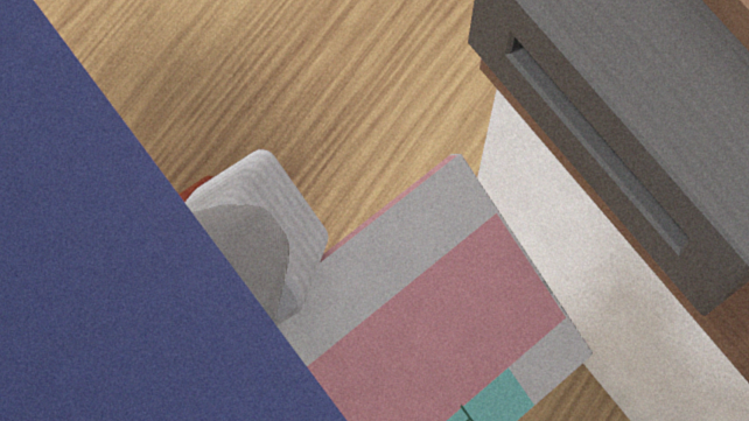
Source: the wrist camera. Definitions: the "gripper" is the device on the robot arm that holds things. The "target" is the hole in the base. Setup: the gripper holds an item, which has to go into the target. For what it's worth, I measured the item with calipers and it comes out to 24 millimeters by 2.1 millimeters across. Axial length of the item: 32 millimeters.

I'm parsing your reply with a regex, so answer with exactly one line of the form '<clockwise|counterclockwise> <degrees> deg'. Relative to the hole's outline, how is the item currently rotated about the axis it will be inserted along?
clockwise 28.5 deg
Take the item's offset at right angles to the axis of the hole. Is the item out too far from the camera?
Yes
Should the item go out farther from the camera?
No
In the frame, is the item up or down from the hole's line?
It's down from the line in the frame.
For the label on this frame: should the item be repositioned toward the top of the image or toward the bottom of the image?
Top
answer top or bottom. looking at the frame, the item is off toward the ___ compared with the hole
bottom
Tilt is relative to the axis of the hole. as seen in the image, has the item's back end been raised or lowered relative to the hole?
it's been lowered.
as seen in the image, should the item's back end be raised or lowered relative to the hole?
it should be raised.
